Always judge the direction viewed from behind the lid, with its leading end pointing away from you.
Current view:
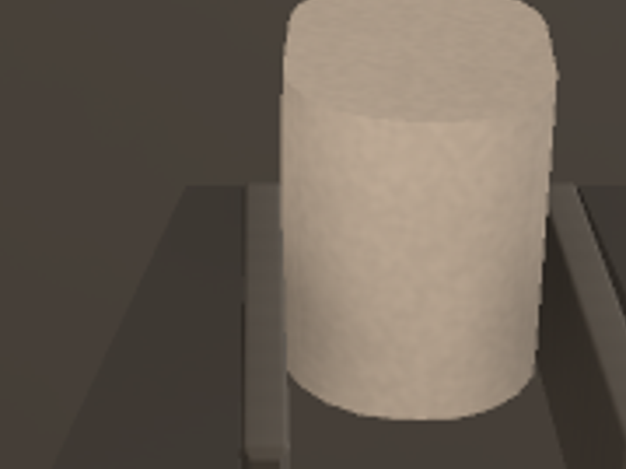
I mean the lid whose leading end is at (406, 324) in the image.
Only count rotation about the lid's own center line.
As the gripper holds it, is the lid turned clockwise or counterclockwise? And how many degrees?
clockwise, 4.3°
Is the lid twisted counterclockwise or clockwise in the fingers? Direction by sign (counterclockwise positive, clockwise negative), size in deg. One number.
-4.3
